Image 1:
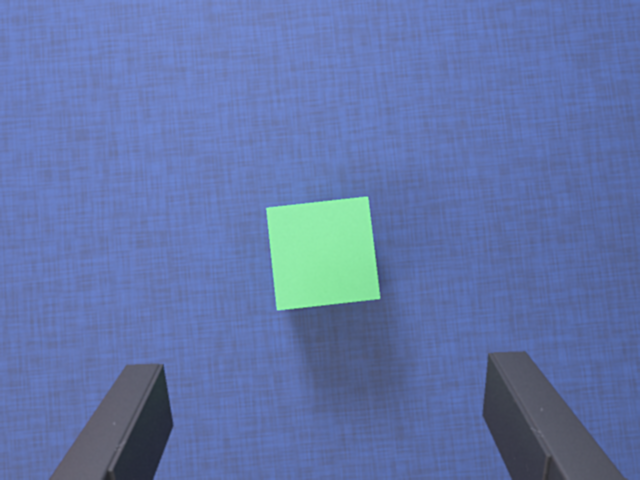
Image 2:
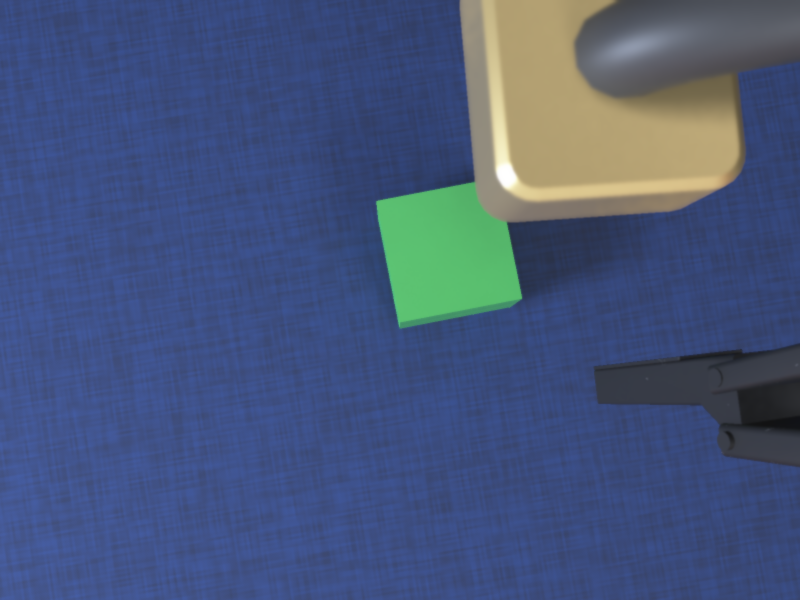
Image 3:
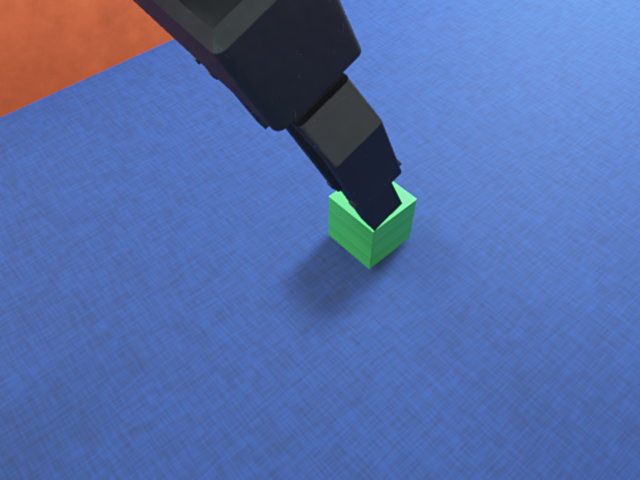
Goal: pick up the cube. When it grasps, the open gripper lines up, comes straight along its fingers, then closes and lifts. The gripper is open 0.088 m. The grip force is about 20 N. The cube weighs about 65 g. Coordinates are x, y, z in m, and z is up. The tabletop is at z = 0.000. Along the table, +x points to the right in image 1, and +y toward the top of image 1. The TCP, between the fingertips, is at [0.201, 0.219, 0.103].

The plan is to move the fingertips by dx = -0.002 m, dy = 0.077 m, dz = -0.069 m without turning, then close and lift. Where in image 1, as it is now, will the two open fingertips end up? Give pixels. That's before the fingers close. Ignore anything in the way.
[216, 174] and [423, 167]

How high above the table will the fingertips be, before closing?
0.034 m

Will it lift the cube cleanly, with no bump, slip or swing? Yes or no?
No

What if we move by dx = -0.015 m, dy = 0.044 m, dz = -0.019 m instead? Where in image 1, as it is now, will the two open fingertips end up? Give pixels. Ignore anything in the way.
[145, 241] and [417, 232]

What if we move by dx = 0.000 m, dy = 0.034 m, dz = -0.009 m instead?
[180, 274] and [472, 264]

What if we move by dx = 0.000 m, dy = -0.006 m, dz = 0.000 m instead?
[168, 417] and [485, 406]

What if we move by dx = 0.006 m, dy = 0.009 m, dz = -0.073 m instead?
[235, 334] and [444, 327]

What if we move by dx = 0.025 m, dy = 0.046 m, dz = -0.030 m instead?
[270, 240] and [526, 231]

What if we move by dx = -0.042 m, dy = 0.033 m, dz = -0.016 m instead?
[54, 278] and [333, 268]

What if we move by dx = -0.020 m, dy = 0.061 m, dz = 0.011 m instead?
[88, 170] and [417, 159]
